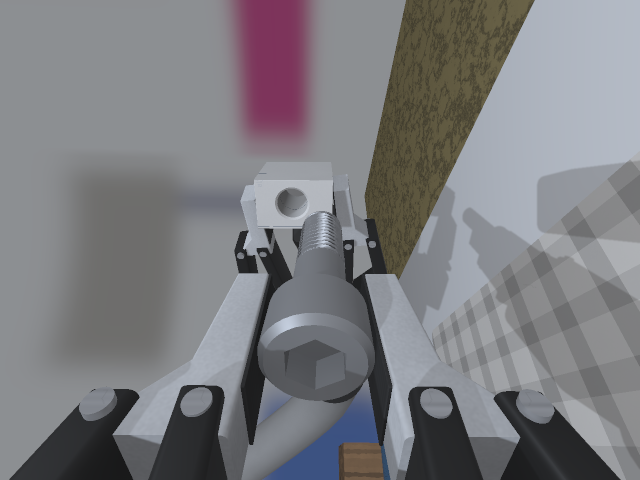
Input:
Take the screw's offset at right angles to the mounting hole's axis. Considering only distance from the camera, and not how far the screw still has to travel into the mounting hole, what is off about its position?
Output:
It is too close to the camera
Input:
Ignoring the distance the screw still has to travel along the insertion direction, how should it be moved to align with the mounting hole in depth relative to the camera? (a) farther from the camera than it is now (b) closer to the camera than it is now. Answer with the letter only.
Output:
a
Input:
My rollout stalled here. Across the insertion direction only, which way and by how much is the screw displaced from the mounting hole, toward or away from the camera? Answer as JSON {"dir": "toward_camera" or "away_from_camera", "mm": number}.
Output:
{"dir": "toward_camera", "mm": 7.1}
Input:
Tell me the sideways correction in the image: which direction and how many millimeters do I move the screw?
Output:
Left, 14.9 mm
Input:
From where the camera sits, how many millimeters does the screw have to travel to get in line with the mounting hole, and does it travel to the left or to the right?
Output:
14.9 mm, to the left
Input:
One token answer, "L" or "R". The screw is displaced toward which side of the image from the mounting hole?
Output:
R
